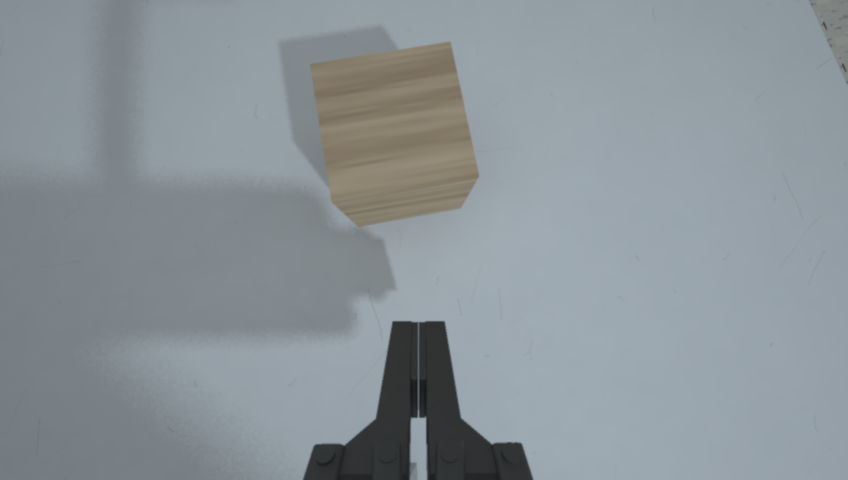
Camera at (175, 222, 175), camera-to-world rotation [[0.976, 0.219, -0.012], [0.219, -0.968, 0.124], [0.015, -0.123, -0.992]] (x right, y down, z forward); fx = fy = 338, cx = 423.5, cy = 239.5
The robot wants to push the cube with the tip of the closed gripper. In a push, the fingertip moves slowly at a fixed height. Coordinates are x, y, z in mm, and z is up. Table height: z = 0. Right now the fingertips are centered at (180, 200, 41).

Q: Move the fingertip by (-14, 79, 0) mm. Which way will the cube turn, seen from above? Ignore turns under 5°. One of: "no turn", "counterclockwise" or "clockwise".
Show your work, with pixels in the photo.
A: The push goes from (418, 340) to (428, 142).
In the photo, it goes mostly up.
The center of mass is at (397, 147). Projected to the push's height, it's at (395, 134).
The push's line passes right of the center of mass.
Pushing up, right of the center of mass, turns it counterclockwise.
Answer: counterclockwise
